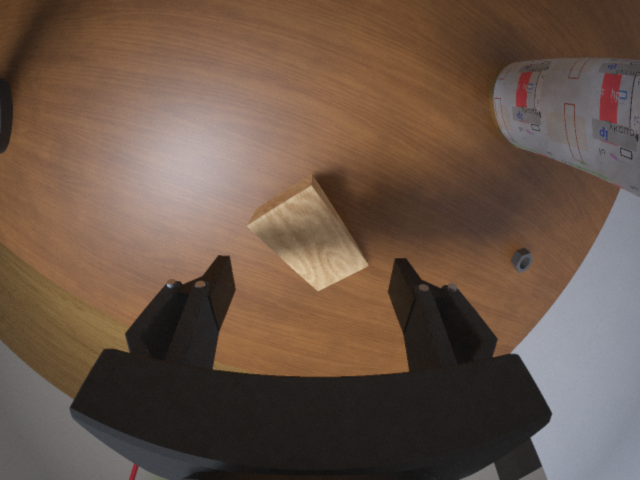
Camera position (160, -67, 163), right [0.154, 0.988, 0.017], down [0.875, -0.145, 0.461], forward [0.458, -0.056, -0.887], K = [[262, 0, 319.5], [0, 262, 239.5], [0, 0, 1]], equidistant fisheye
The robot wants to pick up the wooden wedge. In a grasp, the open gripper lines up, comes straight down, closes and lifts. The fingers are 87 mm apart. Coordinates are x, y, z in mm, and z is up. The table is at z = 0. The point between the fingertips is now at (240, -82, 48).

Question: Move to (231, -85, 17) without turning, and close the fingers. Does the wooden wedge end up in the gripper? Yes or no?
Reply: No
